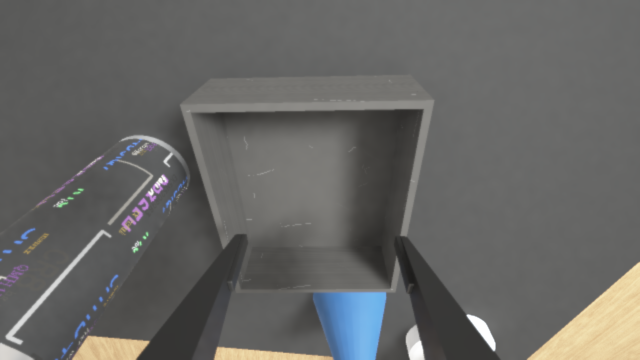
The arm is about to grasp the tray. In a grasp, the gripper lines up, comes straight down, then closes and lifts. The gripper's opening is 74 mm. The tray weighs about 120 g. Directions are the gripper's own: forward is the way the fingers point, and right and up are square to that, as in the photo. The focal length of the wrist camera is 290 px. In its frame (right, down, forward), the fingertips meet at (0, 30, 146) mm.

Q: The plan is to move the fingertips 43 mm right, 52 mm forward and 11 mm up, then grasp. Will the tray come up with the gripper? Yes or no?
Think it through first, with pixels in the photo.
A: Open fingertips: (331, 166) and (448, 167)
Their height above the table: 18 mm
Way in: clear.
The fingers overlap it by 26 mm from their tips.
Width at the pads: 4 mm
Once gripped, the pads press on it head-on.
Weight: about 120 g
Center of mass: (313, 190), 60 mm horizontally from the middle of where it's gripped
The pads can hold that.
Answer: Yes

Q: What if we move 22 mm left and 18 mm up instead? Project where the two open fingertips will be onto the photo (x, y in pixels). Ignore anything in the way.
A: (196, 210) and (353, 212)
